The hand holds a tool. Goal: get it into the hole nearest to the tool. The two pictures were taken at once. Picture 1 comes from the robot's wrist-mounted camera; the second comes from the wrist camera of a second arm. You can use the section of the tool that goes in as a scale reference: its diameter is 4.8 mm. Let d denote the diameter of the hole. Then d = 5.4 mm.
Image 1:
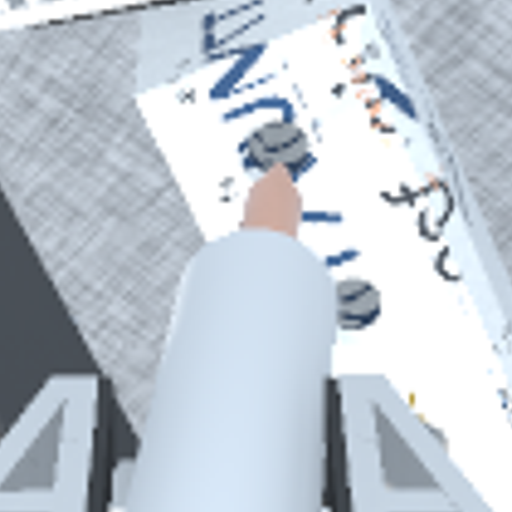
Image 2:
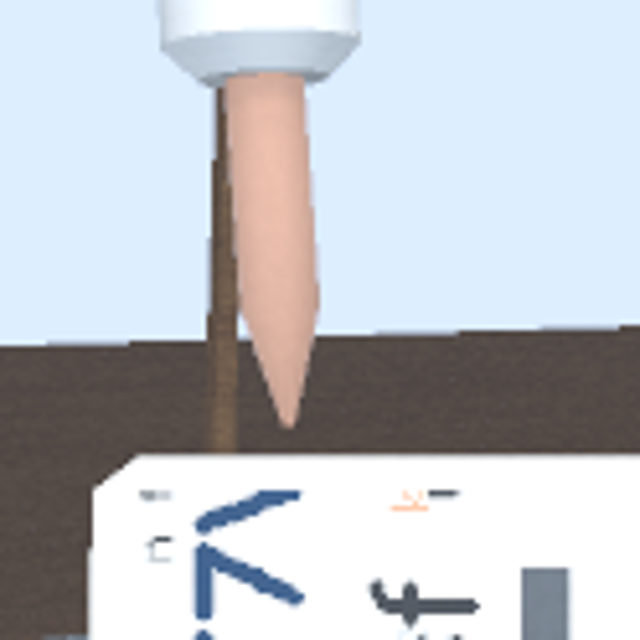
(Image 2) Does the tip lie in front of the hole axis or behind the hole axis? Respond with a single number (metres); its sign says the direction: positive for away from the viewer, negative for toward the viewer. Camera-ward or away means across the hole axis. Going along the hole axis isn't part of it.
0.0000
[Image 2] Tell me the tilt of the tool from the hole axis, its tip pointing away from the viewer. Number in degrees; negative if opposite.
4.0
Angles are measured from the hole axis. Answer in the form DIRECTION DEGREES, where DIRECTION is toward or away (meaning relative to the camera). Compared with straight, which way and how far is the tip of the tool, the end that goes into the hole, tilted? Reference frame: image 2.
away 4.0
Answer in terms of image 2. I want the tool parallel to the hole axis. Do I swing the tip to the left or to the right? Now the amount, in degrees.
4.7° left
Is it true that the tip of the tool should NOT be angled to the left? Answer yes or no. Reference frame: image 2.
no
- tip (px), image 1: (280, 165)
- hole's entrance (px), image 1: (280, 153)
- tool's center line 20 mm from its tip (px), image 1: (261, 281)
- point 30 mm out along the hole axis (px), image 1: (293, 346)
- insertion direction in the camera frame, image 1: [0.00, -0.43, 0.90]
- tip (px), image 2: (288, 425)
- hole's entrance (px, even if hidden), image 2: (288, 461)
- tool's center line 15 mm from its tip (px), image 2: (271, 176)
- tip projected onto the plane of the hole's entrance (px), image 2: (288, 461)
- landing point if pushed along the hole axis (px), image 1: (279, 153)
